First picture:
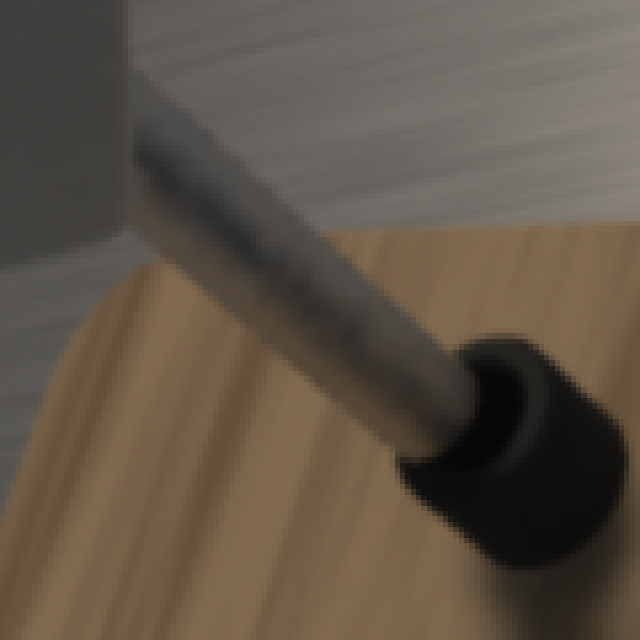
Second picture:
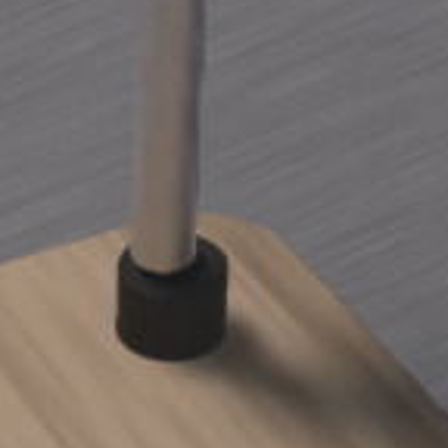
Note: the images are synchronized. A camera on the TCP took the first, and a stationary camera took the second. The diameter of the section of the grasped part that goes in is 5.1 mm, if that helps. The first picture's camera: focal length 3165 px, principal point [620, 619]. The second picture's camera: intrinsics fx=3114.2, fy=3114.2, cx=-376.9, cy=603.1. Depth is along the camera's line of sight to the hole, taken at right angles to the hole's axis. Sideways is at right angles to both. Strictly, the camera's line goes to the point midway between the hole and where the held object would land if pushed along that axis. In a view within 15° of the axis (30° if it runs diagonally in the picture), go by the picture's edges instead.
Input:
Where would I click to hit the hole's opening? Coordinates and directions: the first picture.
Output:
[470, 417]

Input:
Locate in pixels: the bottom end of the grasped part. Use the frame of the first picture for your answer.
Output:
[429, 409]

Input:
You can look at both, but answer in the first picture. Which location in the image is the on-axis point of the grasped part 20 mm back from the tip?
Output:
[164, 176]

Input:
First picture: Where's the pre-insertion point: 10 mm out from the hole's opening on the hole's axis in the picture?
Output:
[348, 308]

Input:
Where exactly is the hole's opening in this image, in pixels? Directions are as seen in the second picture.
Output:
[173, 261]

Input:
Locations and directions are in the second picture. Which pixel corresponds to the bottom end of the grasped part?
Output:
[163, 252]

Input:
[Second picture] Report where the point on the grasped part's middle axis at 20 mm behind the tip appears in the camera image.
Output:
[172, 39]

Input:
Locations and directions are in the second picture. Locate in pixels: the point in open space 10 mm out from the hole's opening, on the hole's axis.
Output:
[177, 158]

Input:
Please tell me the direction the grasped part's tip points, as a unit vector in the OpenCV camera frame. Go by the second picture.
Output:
[0.08, 0.73, 0.68]

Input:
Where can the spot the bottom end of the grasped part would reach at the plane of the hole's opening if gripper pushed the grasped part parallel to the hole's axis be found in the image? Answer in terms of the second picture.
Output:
[162, 268]

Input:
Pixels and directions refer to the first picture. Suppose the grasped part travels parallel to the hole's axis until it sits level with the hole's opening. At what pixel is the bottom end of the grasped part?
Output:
[447, 424]

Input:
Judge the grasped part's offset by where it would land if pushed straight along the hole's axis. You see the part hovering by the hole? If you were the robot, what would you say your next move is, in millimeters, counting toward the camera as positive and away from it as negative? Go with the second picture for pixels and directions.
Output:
-0.9 mm

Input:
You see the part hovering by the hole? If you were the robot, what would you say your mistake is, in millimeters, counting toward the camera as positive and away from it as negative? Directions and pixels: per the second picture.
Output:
+0.9 mm

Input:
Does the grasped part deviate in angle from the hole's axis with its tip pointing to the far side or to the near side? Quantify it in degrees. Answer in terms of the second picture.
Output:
0 degrees

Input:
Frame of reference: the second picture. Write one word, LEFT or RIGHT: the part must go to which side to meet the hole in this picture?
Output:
RIGHT

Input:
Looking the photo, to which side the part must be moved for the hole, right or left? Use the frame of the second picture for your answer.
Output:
Right
